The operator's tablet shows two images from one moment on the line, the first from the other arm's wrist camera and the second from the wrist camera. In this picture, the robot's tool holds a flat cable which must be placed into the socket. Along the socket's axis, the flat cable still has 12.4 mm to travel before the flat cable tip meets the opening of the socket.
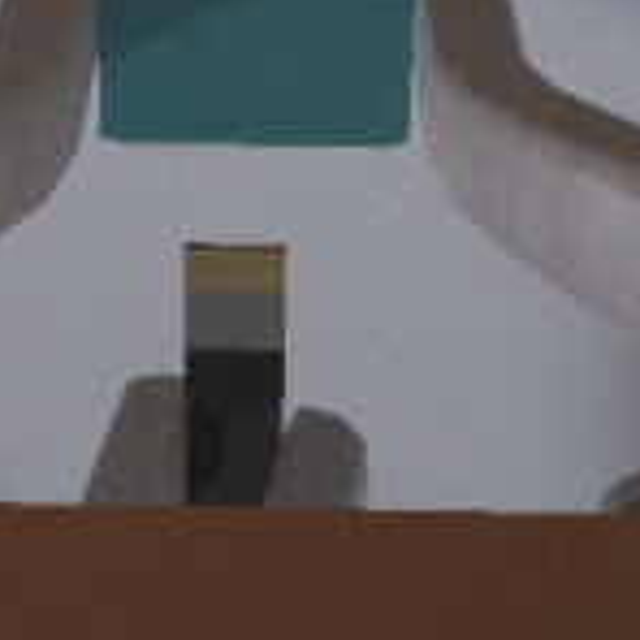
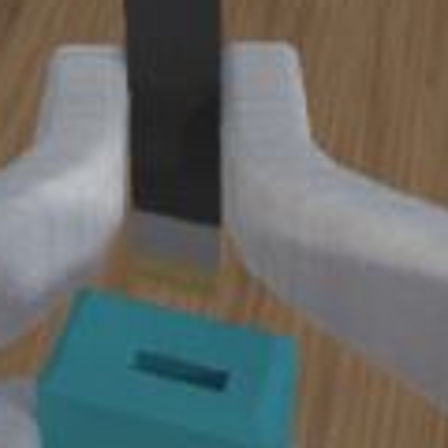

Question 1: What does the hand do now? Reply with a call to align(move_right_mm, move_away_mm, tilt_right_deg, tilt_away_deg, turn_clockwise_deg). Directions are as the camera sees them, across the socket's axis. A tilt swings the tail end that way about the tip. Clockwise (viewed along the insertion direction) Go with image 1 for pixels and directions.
align(0.0, -0.1, 0, 0, 0)

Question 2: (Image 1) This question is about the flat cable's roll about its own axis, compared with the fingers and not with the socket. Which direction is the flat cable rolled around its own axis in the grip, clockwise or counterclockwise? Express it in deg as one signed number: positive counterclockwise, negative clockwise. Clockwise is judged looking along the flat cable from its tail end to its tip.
-16
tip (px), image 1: (235, 247)
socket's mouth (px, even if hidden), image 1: (236, 122)
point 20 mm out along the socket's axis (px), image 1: (235, 322)
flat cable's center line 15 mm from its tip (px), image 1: (234, 391)
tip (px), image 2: (177, 286)
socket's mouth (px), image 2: (178, 368)
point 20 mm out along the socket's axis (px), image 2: (176, 233)
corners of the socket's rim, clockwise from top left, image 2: (135, 347), (228, 370), (222, 390), (128, 366)
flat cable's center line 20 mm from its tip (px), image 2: (175, 139)
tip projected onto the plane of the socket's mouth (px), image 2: (179, 368)
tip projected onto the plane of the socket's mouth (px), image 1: (235, 121)
